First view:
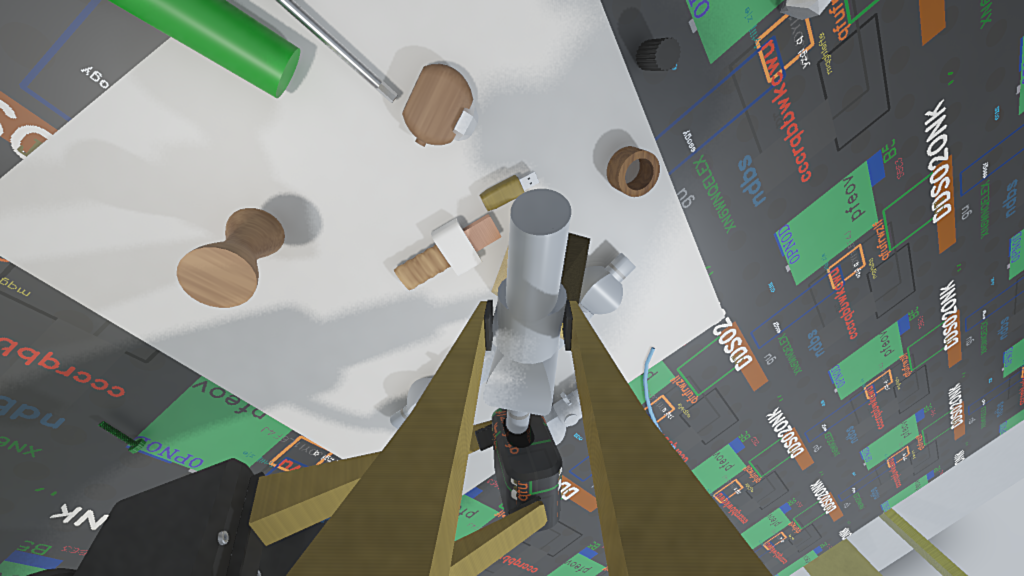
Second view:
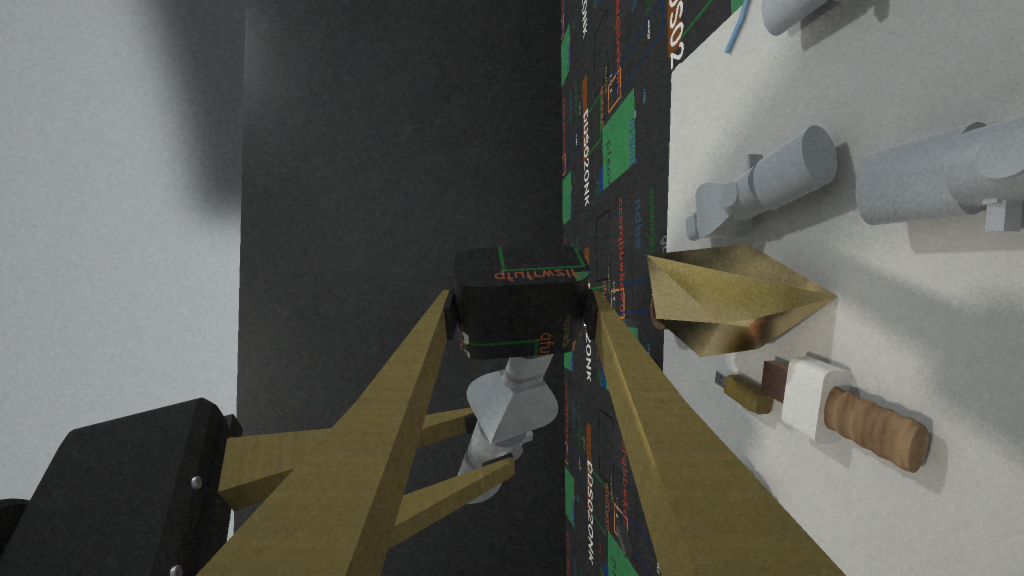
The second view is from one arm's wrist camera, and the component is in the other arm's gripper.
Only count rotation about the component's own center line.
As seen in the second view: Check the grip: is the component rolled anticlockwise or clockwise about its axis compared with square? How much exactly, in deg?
Anticlockwise, 9°
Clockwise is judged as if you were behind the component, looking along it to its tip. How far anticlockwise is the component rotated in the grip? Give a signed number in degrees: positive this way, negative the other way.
-9
